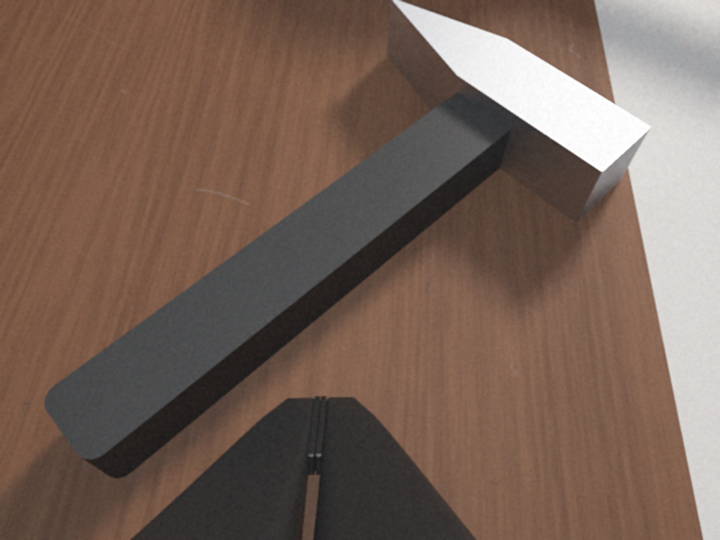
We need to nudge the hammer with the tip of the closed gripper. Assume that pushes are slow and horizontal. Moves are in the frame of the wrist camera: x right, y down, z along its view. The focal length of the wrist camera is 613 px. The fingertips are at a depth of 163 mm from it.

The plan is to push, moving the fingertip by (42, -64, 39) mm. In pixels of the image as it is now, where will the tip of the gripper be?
(455, 184)

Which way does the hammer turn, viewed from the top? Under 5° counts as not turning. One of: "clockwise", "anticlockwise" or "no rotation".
clockwise
